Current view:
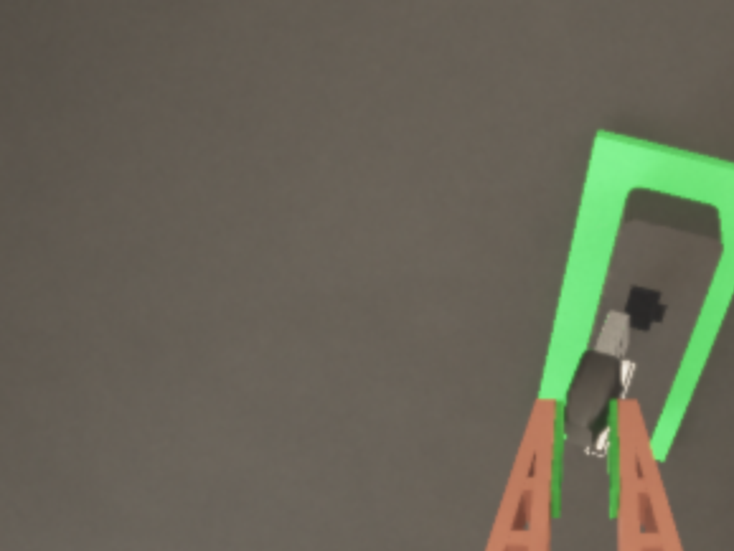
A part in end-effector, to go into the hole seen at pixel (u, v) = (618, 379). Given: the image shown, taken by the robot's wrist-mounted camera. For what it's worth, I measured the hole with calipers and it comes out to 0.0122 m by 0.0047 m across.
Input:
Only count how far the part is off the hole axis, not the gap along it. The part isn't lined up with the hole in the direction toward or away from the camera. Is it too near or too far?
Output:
Too near

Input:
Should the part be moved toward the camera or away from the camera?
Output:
away from the camera

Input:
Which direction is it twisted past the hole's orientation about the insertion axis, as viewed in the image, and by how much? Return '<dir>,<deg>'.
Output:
counterclockwise,10

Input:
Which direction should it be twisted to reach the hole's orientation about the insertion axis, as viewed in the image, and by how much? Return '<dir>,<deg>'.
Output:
clockwise,10

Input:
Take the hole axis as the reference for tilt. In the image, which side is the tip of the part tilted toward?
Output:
Right

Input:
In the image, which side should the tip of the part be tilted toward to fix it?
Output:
Left

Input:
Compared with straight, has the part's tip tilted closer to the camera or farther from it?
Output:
Closer to the camera.

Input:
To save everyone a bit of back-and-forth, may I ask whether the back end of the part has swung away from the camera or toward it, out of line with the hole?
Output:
Away
